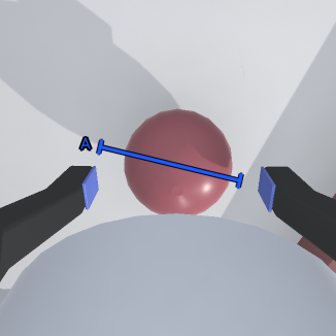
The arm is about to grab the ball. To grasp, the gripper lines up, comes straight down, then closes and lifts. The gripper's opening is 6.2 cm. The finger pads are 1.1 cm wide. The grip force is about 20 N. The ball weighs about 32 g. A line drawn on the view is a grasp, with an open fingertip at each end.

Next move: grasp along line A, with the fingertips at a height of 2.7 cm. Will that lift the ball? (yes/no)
yes
